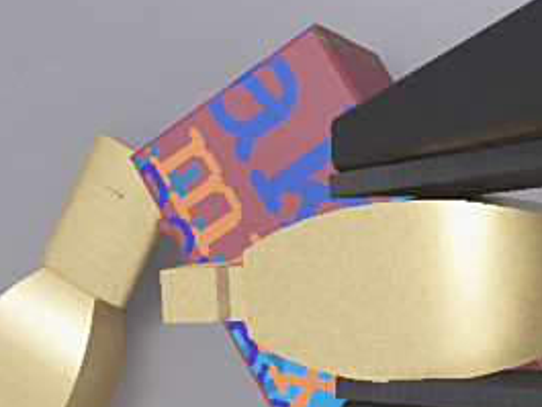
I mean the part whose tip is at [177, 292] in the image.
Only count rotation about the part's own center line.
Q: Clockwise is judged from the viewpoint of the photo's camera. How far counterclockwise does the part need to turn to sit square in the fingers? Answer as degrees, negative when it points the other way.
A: -4.4
